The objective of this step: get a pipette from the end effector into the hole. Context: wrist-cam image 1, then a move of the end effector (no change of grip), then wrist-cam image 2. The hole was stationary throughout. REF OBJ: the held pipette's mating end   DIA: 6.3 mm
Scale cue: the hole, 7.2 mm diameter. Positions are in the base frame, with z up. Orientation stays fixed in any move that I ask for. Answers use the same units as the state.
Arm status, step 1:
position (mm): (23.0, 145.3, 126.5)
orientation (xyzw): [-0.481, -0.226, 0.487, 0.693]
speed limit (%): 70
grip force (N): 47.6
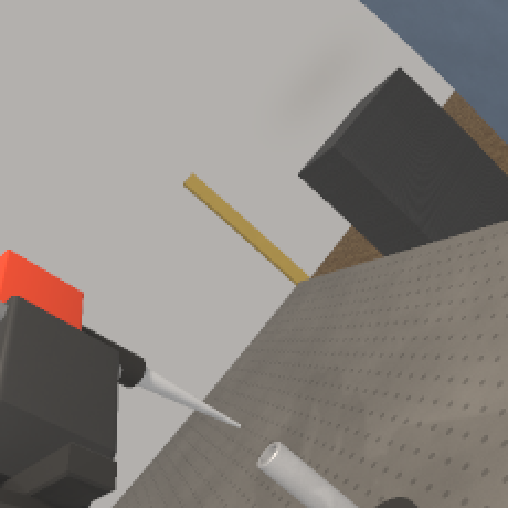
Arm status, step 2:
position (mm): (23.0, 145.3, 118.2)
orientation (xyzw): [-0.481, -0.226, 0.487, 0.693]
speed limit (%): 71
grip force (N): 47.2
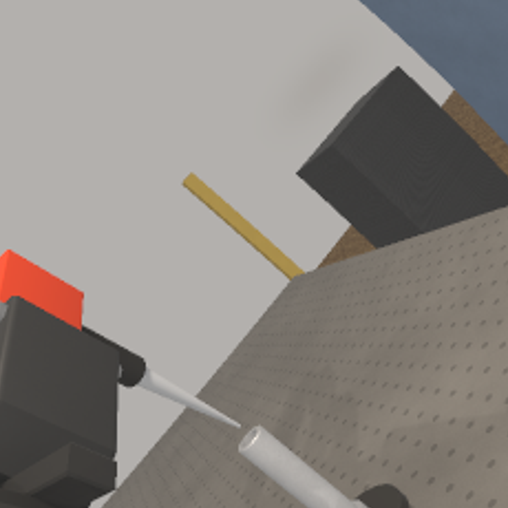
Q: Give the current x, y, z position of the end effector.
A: (23.0, 145.3, 118.2)
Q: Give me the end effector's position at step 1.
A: (23.0, 145.3, 126.5)
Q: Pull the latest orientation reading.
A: [-0.481, -0.226, 0.487, 0.693]
